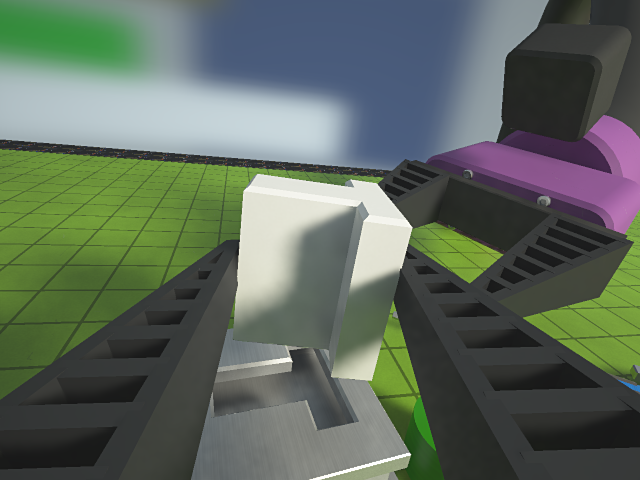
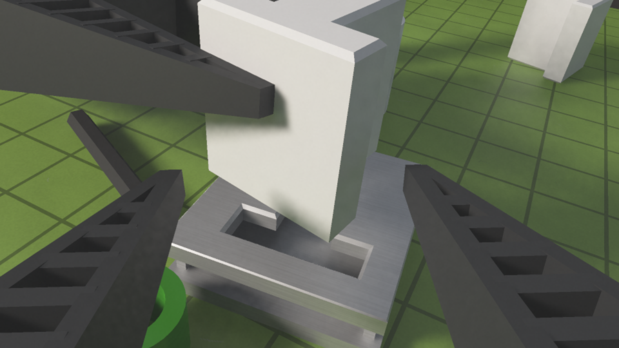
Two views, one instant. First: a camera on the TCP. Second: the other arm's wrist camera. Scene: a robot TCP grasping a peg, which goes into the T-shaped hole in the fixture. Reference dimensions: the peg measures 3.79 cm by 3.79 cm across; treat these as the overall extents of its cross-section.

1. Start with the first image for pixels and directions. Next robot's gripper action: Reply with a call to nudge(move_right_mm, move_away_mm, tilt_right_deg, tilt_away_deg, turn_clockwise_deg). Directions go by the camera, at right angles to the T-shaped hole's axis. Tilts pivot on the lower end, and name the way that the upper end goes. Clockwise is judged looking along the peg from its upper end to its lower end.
nudge(-6.0, -2.0, -2, -1, -17)
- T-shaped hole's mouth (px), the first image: (275, 380)
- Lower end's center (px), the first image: (300, 332)
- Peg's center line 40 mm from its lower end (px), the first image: (319, 207)
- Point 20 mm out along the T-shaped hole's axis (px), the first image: (280, 329)
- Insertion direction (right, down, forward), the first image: [-0.12, 0.92, 0.38]
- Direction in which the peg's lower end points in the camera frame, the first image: [-0.15, 0.92, 0.37]
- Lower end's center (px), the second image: (312, 171)
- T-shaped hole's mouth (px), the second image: (313, 209)
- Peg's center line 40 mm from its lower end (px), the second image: (326, 24)
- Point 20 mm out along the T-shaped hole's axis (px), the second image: (320, 153)
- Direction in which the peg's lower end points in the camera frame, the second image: [-0.07, 0.79, 0.61]
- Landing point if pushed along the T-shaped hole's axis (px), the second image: (306, 222)
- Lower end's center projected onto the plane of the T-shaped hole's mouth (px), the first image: (294, 377)
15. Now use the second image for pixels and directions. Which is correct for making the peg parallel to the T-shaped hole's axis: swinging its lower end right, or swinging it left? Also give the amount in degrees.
Left, 1°
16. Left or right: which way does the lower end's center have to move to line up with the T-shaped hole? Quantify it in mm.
Right, 2 mm
